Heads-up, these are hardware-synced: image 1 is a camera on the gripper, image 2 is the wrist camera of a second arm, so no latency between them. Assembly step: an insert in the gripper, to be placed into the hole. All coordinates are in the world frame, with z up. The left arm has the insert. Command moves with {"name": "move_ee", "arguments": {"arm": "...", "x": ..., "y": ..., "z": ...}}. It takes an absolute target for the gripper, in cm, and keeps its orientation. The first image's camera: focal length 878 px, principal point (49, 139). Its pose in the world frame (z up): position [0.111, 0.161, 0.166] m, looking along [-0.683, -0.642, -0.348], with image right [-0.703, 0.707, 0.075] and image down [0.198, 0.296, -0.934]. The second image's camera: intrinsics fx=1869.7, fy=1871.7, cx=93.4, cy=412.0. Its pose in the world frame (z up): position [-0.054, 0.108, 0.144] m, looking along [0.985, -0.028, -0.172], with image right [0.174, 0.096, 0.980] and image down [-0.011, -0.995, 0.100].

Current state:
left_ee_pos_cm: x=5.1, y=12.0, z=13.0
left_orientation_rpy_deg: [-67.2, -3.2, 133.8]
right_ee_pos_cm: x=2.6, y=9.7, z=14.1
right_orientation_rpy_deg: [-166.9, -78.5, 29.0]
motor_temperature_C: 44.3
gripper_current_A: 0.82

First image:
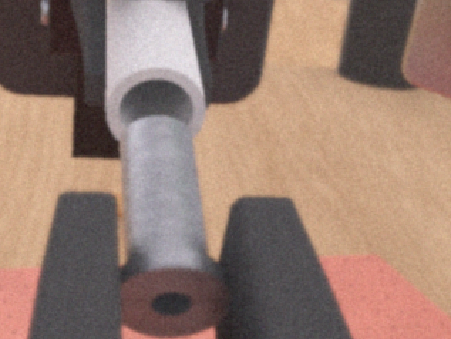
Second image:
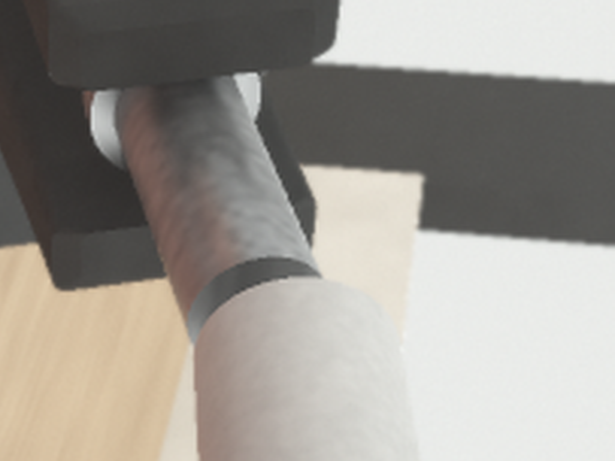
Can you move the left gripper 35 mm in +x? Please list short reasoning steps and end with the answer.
Now at x=5.1, y=12.0, z=13.0
Move by x=3.5, y=0.0, z=0.0
x: 5.1 + 3.5 = 8.6
y: 12.0 + 0.0 = 12.0
z: 13.0 + 0.0 = 13.0
Final answer: {"name": "move_ee", "arguments": {"arm": "left", "x": 8.6, "y": 12.0, "z": 13.0}}
